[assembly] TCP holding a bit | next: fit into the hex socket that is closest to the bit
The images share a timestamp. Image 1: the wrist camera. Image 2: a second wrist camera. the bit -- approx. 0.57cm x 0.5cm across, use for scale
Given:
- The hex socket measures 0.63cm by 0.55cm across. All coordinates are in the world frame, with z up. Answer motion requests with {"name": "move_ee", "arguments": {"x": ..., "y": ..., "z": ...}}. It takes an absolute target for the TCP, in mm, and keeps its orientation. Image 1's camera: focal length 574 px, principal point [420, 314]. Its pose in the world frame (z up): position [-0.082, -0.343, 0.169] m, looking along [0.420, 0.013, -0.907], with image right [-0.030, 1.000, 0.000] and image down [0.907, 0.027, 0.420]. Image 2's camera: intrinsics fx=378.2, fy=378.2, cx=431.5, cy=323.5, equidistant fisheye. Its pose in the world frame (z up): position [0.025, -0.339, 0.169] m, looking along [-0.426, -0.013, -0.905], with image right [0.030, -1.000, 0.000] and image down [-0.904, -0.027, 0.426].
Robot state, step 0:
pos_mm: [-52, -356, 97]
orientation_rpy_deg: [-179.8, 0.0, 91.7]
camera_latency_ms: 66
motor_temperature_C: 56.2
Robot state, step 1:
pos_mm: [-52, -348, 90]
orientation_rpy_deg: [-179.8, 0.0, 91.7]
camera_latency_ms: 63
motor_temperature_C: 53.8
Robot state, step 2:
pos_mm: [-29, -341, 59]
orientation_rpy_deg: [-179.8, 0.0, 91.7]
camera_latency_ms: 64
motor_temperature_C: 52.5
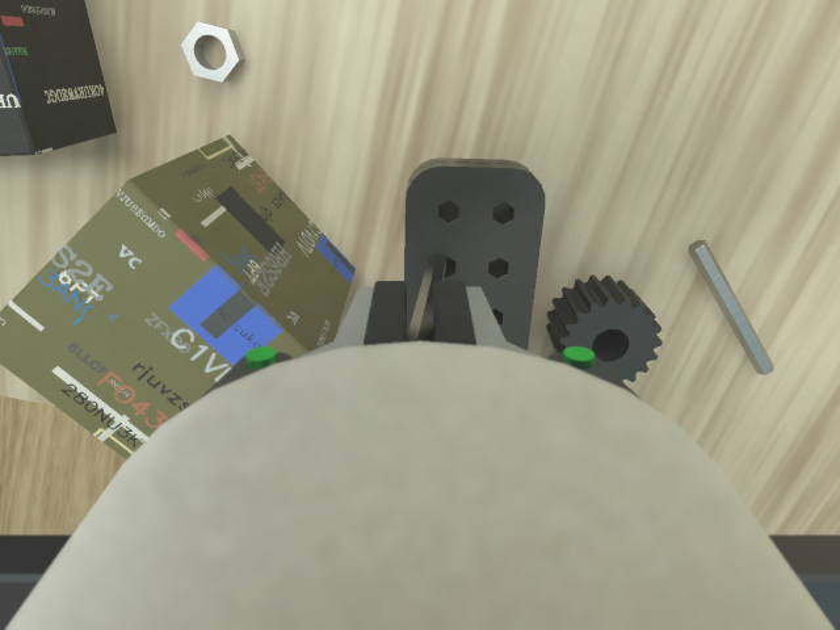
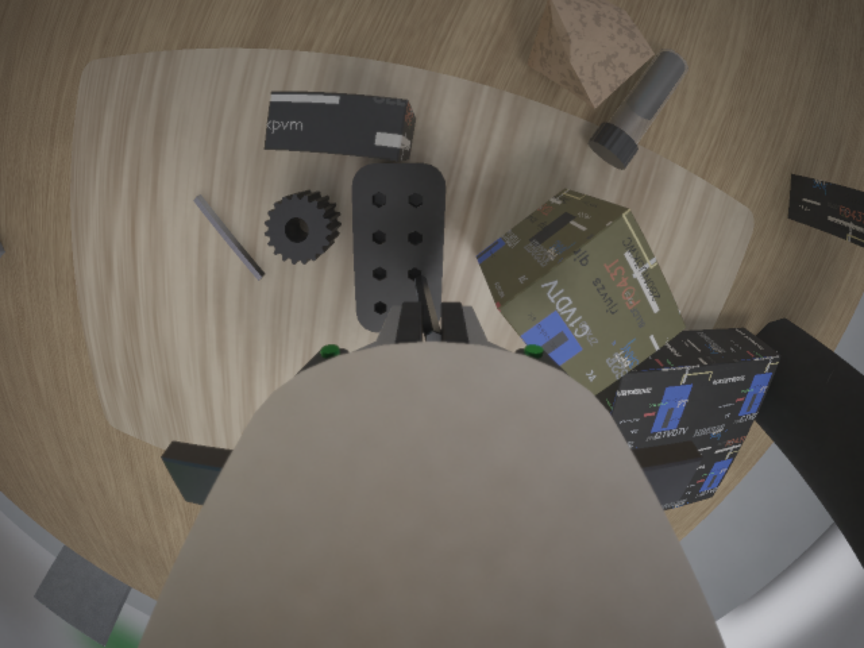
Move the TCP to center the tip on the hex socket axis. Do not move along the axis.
{"name": "move_ee", "arguments": {"x": -27, "y": -338, "z": 59}}
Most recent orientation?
[-179.8, 0.0, 91.7]
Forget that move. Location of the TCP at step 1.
[-52, -348, 90]
